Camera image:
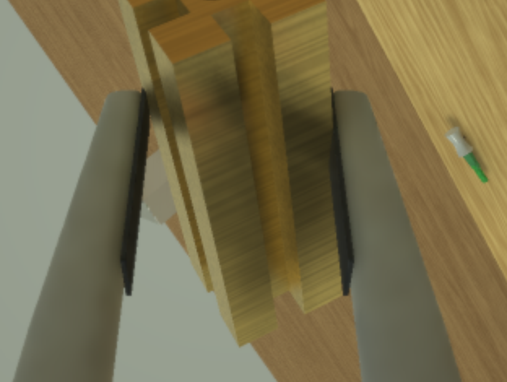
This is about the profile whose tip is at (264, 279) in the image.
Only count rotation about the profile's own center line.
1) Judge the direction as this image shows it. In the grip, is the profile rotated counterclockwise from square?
yes
